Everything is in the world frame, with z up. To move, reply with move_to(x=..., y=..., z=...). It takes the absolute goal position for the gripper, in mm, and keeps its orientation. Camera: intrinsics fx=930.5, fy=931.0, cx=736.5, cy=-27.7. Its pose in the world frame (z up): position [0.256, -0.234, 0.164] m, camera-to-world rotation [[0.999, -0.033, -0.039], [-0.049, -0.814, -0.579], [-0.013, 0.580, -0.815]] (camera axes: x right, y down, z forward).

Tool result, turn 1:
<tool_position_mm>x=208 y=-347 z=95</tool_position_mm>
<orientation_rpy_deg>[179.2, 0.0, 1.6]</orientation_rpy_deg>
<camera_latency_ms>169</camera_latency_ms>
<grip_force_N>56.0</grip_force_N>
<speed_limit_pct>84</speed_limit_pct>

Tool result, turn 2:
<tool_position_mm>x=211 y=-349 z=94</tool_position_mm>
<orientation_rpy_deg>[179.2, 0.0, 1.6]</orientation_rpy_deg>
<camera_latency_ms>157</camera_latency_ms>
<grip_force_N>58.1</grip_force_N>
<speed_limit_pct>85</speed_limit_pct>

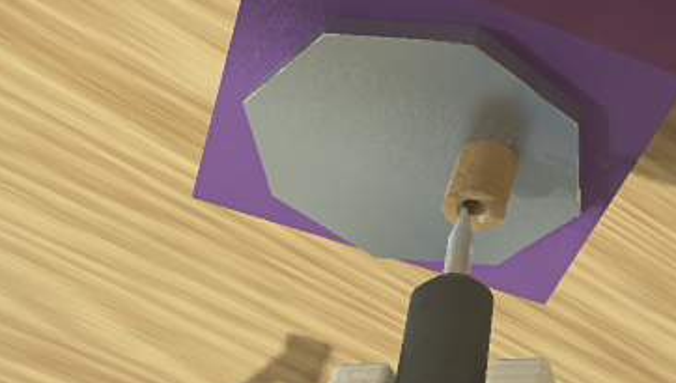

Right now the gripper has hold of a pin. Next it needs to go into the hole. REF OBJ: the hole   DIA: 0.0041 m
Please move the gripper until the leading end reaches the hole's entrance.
move_to(x=211, y=-353, z=92)

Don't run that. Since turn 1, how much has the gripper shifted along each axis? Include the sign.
x=3 y=-2 z=-1

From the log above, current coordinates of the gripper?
x=211 y=-349 z=94
